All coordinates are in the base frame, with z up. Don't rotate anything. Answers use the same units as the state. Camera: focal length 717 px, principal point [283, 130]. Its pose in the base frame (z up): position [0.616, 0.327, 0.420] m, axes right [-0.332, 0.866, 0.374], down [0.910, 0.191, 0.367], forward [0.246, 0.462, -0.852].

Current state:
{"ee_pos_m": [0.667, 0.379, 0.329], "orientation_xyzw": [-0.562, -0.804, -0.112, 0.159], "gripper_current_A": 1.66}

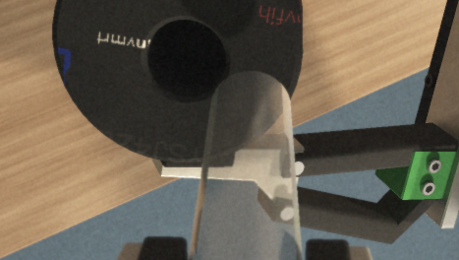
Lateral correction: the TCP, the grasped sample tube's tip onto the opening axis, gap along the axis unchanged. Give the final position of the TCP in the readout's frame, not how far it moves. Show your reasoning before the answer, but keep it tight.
Now at [0.667, 0.379, 0.329]
Move by [-0.003, -0.017, -0.007]
x: 0.667 - 0.003 = 0.664
y: 0.379 - 0.017 = 0.362
z: 0.329 - 0.007 = 0.322
So: [0.664, 0.362, 0.322]
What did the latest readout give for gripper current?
1.66 A
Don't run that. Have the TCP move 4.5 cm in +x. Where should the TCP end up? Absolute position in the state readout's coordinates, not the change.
[0.712, 0.379, 0.329]
